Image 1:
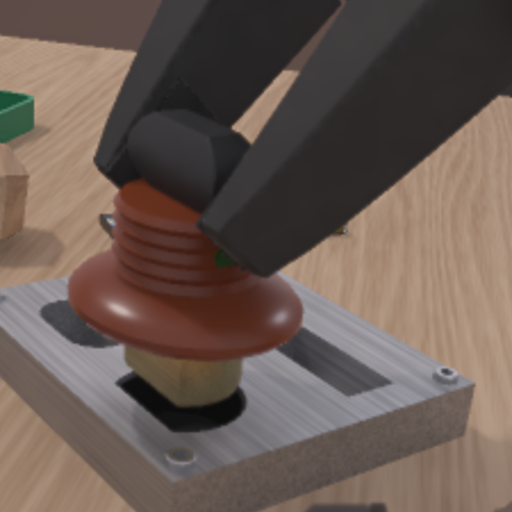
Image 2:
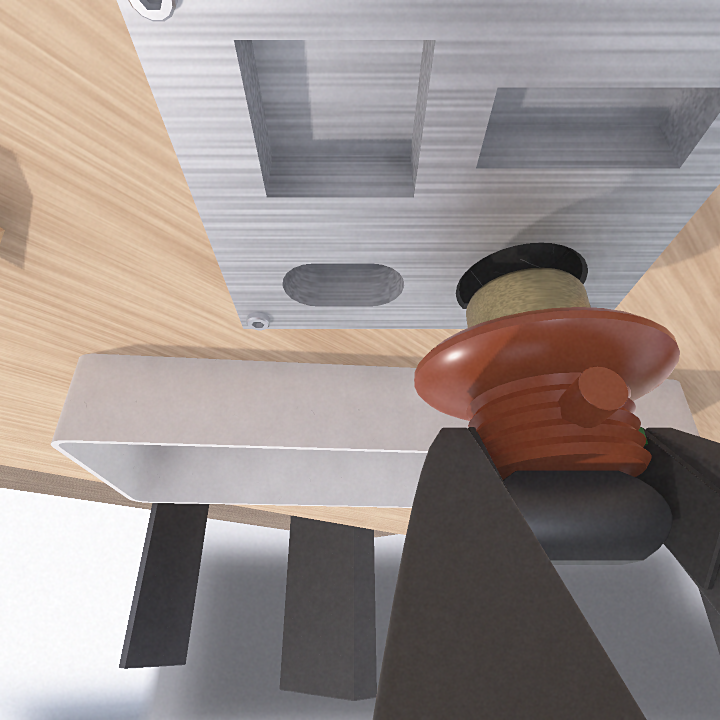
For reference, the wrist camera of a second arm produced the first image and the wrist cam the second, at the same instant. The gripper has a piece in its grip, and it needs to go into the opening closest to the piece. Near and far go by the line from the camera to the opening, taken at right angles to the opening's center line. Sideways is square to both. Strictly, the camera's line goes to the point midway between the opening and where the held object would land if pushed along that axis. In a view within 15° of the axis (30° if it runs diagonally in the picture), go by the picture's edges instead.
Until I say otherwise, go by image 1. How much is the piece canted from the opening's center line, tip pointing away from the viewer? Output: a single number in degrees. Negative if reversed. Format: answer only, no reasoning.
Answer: 0
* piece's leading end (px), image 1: (179, 377)
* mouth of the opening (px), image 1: (178, 396)
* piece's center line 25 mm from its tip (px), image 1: (186, 279)
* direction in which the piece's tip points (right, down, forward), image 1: [-0.09, 0.89, 0.44]
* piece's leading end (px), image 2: (523, 302)
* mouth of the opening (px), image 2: (519, 286)
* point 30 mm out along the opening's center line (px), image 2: (542, 391)
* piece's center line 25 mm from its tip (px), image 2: (542, 392)
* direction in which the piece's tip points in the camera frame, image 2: [0.00, -0.87, 0.49]
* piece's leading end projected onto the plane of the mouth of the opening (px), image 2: (519, 286)
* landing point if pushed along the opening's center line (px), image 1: (178, 396)
